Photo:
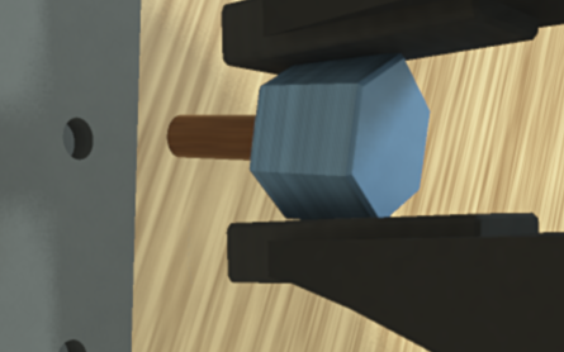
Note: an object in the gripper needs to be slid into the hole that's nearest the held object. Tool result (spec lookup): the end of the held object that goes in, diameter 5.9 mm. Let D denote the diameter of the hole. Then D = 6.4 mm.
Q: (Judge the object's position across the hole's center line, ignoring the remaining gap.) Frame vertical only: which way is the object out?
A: Toward the bottom
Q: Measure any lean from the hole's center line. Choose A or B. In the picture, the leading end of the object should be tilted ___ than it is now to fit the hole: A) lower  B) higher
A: A
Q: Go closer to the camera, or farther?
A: Closer.
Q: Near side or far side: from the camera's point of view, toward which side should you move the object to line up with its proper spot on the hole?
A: Near side
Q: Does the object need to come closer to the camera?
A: Yes.
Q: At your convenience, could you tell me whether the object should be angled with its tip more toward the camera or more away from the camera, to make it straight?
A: Toward
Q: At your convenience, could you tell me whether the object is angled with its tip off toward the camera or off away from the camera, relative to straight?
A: Away
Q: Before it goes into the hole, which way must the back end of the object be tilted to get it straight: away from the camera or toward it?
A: The back end must be tilted 2° away from the camera.
